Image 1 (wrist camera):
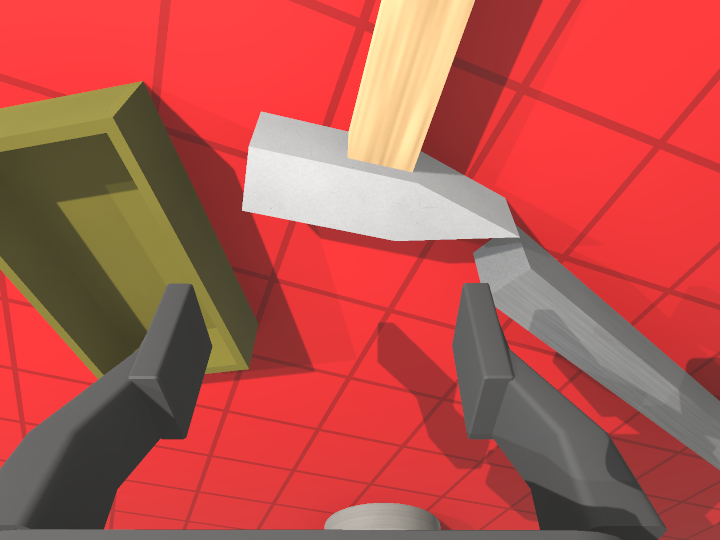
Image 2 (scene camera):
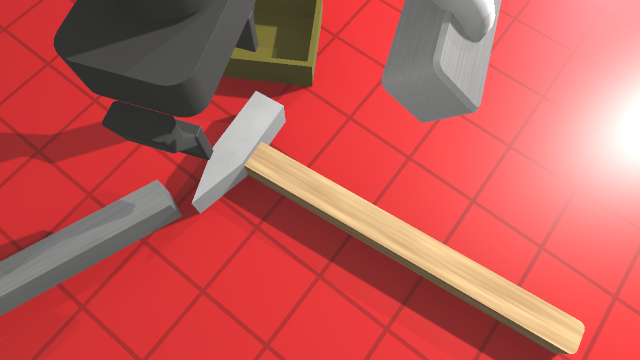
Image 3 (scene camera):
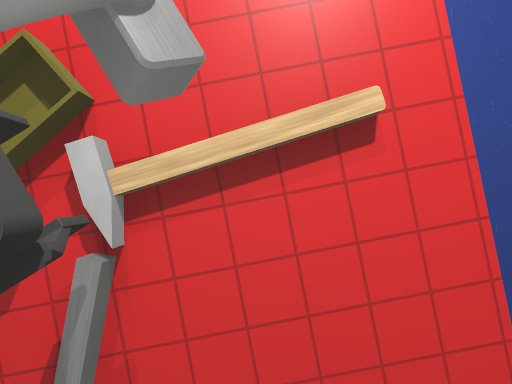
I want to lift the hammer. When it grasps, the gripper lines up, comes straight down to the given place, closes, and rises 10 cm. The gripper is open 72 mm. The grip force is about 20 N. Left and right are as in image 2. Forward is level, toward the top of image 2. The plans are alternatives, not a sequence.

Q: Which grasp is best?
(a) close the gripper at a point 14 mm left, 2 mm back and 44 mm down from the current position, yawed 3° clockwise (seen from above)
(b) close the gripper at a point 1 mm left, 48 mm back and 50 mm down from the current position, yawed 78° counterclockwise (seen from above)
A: (b)
